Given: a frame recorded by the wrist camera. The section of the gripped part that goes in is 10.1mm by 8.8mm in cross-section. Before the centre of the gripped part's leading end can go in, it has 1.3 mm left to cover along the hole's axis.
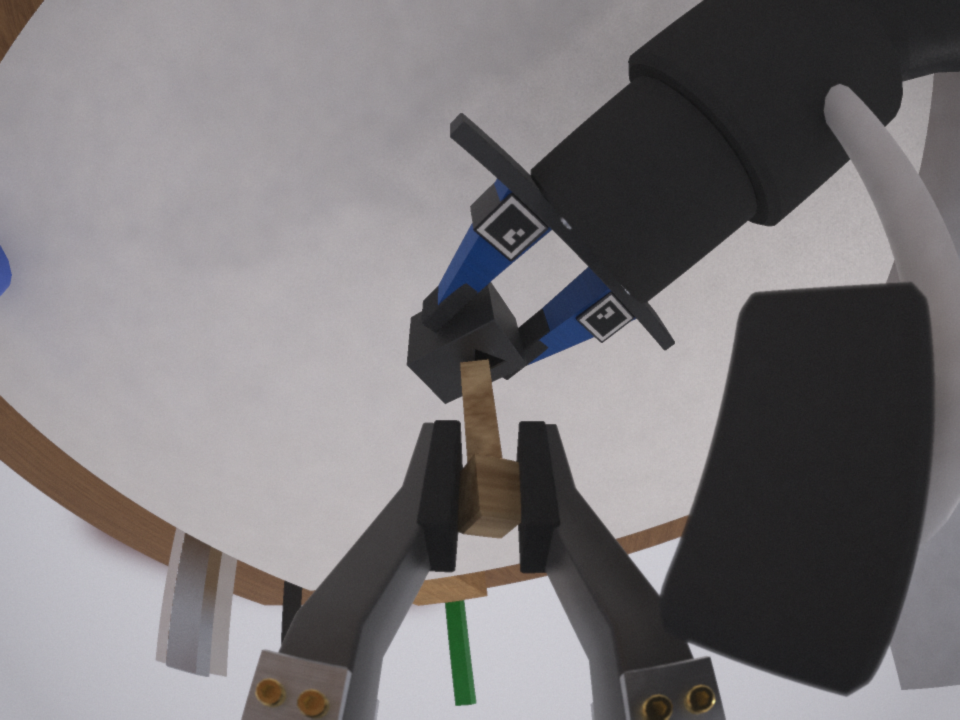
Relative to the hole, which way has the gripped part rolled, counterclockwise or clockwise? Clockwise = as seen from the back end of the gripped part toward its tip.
Counterclockwise
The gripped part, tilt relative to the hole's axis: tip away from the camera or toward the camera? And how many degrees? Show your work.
If it were straight, the gripped part would be seen about 42° from end-on
It's seen about 43° from end-on
Its back end leans 43 - 42 = 1° away from the camera, so its tip points toward the camera
Answer: 1° toward
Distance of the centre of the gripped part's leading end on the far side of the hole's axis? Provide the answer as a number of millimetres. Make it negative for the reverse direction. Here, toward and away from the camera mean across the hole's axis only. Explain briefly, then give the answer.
Tip at (474,367), hole at (485,362)
Gap along the axis ≈ 1.3 mm
Pushed straight in, it lands at (474,364)
Its miss has a component of 0.8 px away from the camera
Scale that way ≈ 2.05 px/mm
Offset = 0.8 / 2.05 = 0.4 mm
Answer: 0.4
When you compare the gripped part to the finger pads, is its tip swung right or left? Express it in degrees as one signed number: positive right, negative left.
-6
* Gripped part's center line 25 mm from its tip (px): (480,420)
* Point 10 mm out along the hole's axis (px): (487,381)
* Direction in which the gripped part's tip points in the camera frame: [-0.08, -0.66, 0.75]
